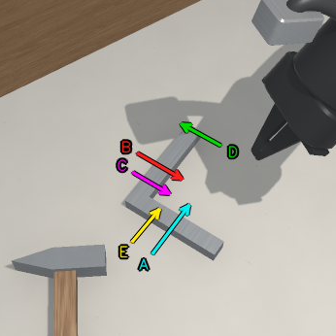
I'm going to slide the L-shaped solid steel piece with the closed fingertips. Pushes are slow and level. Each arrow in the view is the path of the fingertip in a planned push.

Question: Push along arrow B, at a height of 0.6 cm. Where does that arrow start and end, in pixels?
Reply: From (137, 153) to (181, 178)

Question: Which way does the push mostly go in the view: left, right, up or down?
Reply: right

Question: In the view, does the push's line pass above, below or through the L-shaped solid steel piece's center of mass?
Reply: Above it

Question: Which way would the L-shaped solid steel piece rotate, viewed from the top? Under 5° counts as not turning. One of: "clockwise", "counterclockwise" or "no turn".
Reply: clockwise
